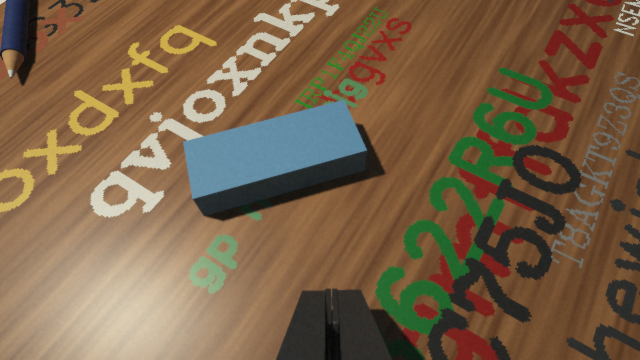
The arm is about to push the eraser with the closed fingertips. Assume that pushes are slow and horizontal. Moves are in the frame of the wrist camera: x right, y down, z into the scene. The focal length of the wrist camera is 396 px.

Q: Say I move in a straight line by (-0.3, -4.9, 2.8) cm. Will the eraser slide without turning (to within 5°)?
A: No.
